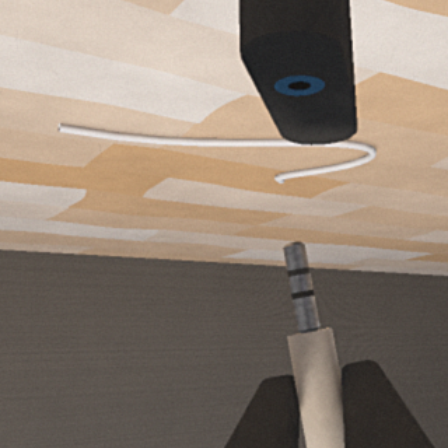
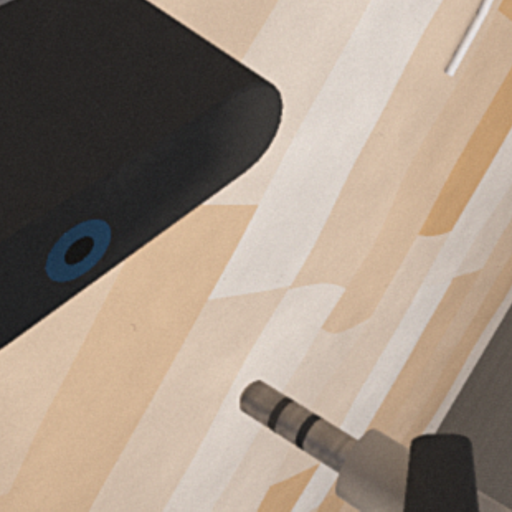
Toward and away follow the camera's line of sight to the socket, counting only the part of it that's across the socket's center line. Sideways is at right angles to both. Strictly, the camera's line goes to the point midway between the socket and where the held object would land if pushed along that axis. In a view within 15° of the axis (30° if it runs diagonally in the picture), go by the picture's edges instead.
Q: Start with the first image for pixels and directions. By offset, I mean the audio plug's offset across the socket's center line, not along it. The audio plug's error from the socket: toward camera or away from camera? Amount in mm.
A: Away from camera, 1.4 mm.
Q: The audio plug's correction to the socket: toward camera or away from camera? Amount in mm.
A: Toward camera, 1.4 mm.
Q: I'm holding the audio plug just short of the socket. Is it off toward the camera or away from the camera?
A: It's off away from the camera.
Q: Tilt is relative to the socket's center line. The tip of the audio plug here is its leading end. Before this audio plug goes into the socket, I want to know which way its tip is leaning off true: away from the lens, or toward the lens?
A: Toward the lens
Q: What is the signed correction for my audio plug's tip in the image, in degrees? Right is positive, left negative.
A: 8°
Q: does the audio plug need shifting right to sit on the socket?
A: yes
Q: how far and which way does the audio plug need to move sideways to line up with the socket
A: 2.0 mm right
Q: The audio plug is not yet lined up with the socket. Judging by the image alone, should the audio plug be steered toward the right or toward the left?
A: Toward the right
